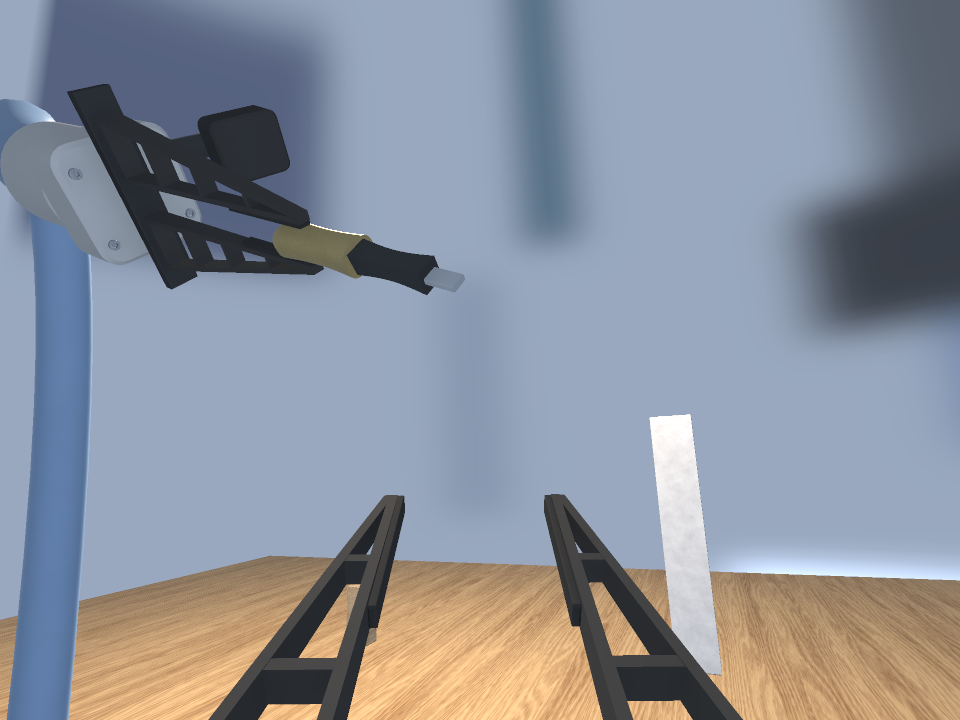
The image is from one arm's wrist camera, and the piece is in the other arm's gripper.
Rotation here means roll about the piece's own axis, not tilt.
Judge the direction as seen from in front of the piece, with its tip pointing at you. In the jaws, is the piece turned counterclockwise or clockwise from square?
counterclockwise
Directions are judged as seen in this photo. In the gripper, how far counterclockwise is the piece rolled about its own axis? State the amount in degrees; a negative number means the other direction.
15
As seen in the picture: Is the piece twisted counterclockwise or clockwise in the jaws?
counterclockwise
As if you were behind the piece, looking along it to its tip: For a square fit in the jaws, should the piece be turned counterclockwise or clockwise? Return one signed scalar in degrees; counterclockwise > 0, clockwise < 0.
15
